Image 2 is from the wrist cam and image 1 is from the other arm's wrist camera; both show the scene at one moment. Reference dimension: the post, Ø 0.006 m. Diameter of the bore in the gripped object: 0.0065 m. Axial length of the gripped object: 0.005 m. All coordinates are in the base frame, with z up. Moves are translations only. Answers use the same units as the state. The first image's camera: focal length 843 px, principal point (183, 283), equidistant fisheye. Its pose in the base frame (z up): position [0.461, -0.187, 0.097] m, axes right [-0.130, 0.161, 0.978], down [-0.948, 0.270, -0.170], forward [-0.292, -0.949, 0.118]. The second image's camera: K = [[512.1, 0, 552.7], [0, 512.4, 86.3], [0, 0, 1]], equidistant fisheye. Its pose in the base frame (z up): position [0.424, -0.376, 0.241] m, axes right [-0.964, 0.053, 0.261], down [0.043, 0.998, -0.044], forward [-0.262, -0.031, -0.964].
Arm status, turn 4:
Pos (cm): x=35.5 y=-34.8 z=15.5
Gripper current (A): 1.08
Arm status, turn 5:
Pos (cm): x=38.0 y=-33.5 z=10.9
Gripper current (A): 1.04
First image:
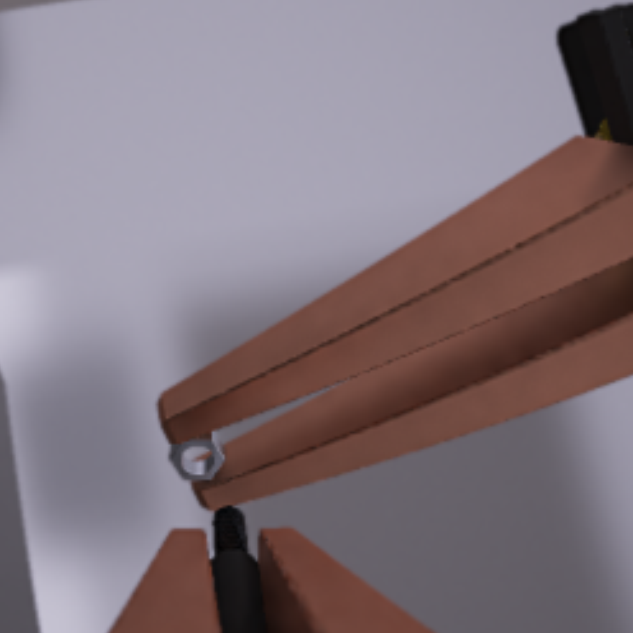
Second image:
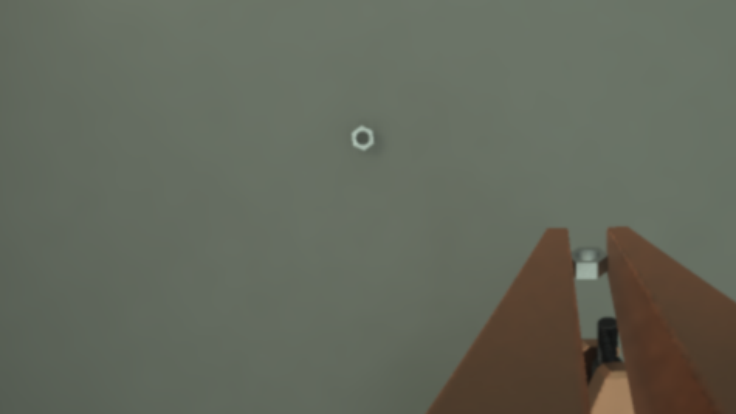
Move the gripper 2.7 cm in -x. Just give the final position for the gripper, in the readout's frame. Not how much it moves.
x=35.3 y=-33.5 z=10.9
